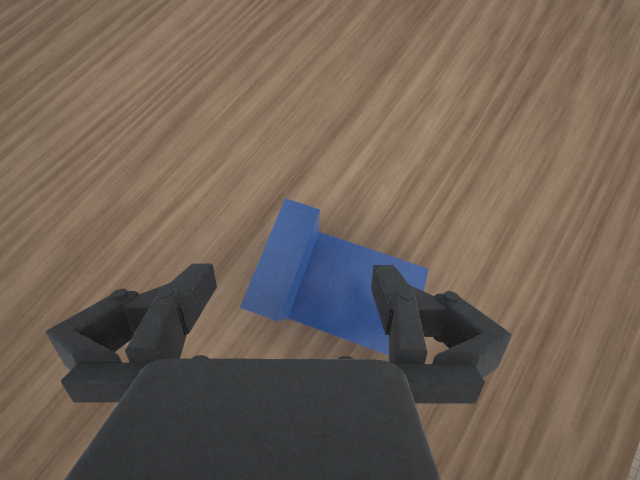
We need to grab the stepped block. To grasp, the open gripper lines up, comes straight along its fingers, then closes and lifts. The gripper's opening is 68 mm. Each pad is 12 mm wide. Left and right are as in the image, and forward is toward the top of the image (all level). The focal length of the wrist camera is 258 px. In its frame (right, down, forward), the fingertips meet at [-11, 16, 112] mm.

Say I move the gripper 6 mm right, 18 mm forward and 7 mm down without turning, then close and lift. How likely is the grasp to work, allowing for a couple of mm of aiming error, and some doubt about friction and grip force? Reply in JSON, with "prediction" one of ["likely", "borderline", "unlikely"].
{"prediction": "likely"}
